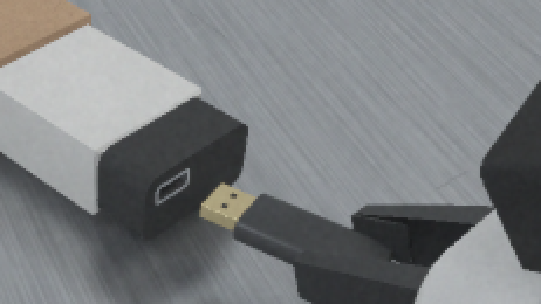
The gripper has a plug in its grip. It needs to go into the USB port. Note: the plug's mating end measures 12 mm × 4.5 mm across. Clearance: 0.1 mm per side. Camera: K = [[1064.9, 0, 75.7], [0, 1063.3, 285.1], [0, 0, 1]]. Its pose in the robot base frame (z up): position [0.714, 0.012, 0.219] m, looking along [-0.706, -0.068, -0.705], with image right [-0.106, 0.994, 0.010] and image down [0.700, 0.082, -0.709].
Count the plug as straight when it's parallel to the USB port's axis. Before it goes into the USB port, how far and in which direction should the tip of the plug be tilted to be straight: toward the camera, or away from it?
7° away from the camera
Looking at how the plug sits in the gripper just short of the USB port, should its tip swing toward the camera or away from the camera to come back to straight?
Its tip should swing 7° away from the camera.
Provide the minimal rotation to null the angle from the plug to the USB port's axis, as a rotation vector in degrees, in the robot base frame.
[0, 0, -11]
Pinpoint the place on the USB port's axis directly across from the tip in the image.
(204, 206)
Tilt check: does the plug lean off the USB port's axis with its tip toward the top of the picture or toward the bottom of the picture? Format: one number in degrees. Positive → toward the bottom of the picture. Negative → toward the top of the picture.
8
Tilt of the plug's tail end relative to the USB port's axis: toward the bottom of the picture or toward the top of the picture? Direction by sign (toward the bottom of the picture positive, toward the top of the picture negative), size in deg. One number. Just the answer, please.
-8
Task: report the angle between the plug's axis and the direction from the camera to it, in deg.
70
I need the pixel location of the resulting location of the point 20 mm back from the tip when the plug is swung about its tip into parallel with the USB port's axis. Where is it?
(265, 234)
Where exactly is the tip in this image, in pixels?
(210, 199)
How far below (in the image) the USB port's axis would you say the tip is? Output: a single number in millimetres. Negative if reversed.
-2.6
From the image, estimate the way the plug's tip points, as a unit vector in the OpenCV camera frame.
[-0.82, -0.40, 0.41]
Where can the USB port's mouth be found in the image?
(172, 186)
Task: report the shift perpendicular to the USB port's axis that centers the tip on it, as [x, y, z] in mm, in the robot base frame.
[2.0, -1.7, -1.0]
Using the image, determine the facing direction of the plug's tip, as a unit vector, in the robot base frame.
[-0.49, -0.87, -0.01]
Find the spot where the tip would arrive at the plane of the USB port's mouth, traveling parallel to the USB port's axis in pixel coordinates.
(179, 179)
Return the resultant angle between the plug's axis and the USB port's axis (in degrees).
11
